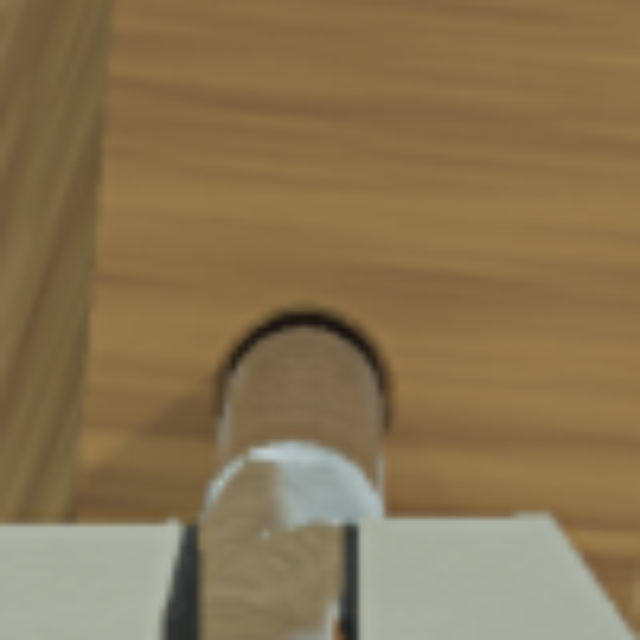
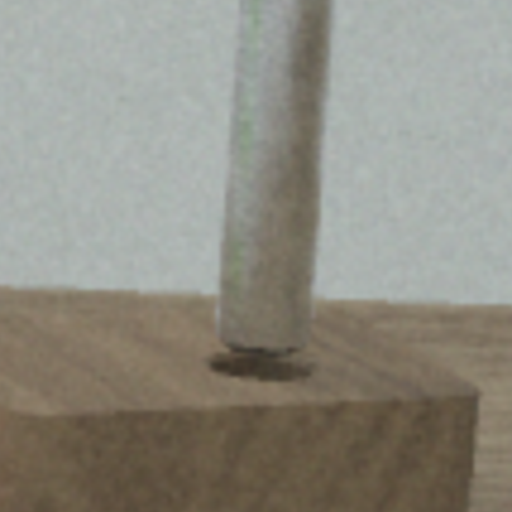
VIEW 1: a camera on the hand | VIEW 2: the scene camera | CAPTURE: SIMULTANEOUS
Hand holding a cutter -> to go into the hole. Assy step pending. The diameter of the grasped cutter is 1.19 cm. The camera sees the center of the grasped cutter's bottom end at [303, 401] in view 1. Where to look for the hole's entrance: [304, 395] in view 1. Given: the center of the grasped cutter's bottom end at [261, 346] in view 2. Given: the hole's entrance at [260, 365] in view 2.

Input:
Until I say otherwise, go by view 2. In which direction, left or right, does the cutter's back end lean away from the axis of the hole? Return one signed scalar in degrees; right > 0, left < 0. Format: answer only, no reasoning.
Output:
0.0
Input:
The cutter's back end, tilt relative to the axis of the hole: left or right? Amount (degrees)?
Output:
0.0°
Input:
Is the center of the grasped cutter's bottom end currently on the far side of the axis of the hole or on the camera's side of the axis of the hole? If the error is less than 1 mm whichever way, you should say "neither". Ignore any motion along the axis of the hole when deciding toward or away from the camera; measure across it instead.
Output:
neither
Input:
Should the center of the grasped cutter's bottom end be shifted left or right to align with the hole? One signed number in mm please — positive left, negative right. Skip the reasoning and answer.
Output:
0.0
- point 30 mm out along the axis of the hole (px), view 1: [298, 468]
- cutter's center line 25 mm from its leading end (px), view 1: [298, 461]
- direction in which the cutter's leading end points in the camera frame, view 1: [0.01, -0.28, 0.96]
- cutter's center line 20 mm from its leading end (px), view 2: [273, 187]
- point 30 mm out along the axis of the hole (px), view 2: [278, 126]
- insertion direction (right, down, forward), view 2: [-0.09, 0.96, 0.25]
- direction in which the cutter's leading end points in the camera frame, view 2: [-0.09, 0.96, 0.25]
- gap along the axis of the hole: 2.5 mm
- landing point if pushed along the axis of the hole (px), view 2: [260, 365]
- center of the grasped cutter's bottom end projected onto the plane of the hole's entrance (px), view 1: [304, 395]
